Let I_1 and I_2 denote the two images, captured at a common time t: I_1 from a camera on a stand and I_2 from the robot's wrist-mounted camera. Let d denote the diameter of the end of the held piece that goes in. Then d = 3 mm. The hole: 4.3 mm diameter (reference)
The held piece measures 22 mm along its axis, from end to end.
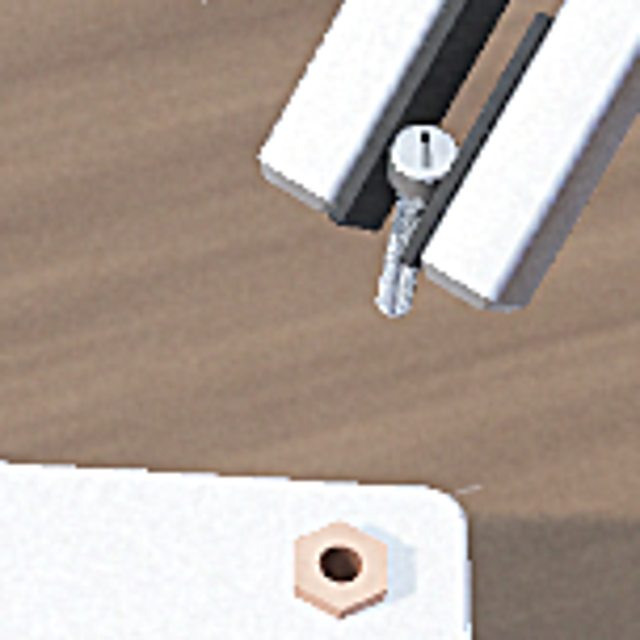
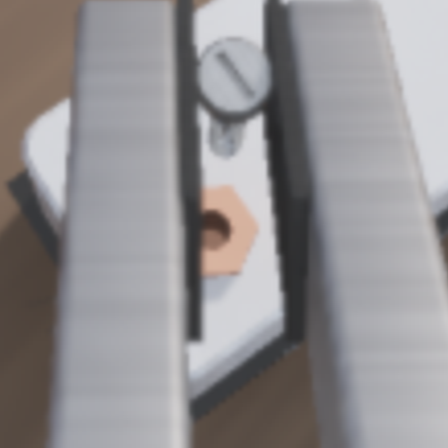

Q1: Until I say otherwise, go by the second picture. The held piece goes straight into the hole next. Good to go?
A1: Yes. It's lined up and straight, so guide it straight in.
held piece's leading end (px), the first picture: (393, 303)
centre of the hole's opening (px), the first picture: (340, 564)
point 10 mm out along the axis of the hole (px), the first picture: (351, 510)
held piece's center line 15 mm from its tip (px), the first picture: (415, 199)
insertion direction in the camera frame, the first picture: [-0.24, 0.44, 0.87]
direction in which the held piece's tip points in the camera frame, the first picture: [-0.25, 0.44, 0.86]
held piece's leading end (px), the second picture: (225, 140)
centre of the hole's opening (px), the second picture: (211, 229)
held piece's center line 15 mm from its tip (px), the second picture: (231, 97)
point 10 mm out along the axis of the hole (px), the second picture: (214, 213)
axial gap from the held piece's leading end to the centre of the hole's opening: 44.6 mm
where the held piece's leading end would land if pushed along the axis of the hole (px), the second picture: (211, 229)
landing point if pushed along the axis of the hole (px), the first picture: (341, 564)
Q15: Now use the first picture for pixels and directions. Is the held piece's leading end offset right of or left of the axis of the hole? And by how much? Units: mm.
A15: 0.1 mm right
